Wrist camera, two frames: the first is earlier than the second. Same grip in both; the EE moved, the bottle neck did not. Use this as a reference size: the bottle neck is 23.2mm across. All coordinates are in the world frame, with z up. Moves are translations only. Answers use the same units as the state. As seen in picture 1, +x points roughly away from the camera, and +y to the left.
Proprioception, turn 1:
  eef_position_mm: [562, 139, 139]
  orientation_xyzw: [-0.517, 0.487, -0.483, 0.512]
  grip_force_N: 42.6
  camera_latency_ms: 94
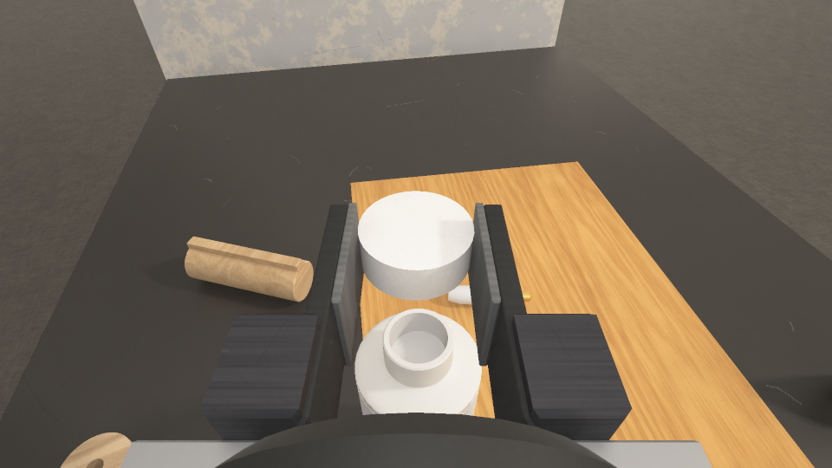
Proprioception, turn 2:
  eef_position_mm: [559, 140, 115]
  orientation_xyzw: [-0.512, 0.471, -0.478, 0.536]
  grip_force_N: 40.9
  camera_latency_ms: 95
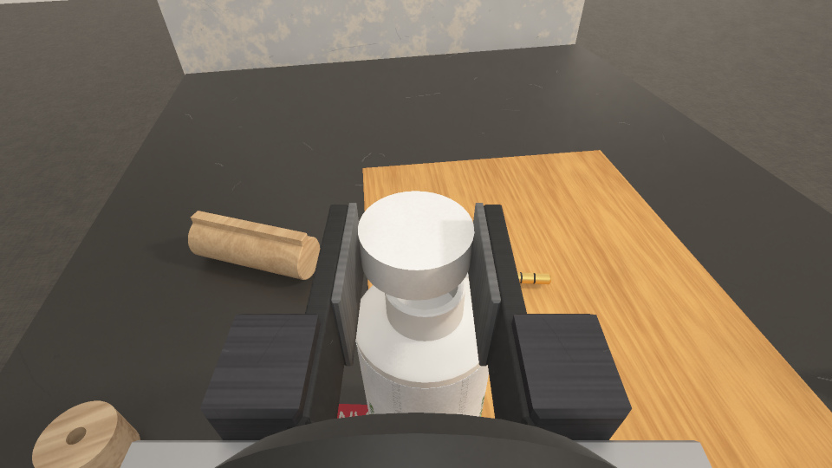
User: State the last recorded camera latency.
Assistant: 95 ms
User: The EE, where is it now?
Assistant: [559, 140, 115]
